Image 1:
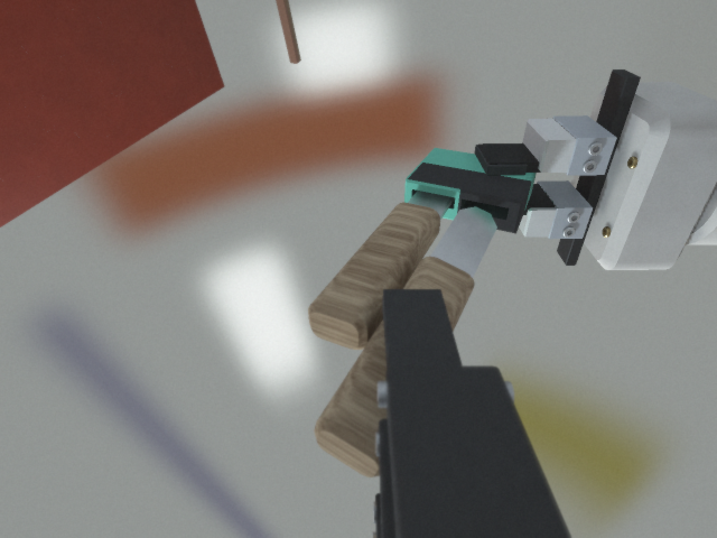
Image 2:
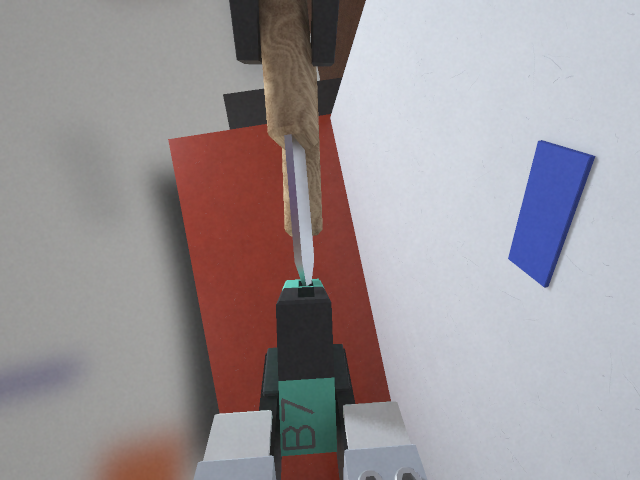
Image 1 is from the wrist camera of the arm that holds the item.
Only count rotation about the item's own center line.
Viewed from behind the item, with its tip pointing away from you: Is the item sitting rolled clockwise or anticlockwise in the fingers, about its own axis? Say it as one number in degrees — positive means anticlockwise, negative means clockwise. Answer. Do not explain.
-15.0
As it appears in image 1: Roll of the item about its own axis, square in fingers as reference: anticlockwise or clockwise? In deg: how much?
15.0 deg clockwise
